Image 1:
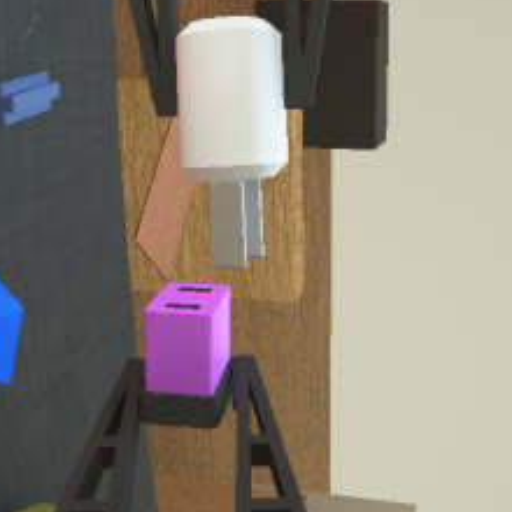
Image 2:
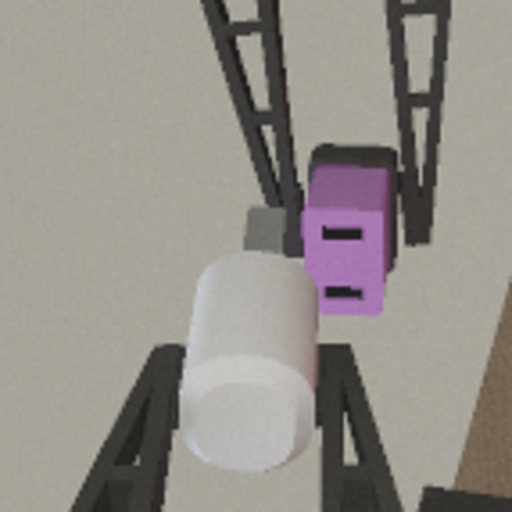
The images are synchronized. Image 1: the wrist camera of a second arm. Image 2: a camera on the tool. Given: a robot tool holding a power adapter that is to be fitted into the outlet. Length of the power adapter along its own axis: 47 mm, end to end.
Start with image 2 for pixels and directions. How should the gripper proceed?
Swing the power adapter's rear end 6.1° left and 3.5° toward the camera, pivoting on its tip. Turn it 7.2° counterclockwise, as seen from its rear end. Move the power adapter 14.7 mm right and 7.3 mm away from the camera. Then push it straight in.

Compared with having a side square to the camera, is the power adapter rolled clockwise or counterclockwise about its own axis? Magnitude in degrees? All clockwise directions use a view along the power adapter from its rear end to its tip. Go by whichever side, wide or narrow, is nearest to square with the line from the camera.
counterclockwise, 0.9°

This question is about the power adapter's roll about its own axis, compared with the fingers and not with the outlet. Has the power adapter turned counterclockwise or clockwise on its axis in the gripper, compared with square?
clockwise

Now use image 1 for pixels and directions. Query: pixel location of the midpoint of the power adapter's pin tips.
x=239, y=262

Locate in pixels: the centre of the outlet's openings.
x=188, y=297

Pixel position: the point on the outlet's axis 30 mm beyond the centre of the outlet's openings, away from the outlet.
x=190, y=159

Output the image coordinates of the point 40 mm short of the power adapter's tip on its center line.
x=231, y=59

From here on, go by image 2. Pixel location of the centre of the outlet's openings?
x=343, y=263

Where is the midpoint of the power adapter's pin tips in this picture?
x=264, y=240

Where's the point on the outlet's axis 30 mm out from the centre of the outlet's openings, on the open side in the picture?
x=325, y=356

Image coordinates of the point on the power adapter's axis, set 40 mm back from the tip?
x=248, y=395

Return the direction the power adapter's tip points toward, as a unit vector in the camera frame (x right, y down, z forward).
[-0.08, -0.63, 0.77]

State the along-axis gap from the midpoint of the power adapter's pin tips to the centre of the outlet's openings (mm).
11.1 mm

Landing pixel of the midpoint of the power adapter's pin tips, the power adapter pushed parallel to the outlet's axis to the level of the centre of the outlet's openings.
x=273, y=210

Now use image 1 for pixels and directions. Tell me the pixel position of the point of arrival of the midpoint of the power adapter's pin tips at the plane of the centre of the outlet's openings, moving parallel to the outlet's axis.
x=238, y=316
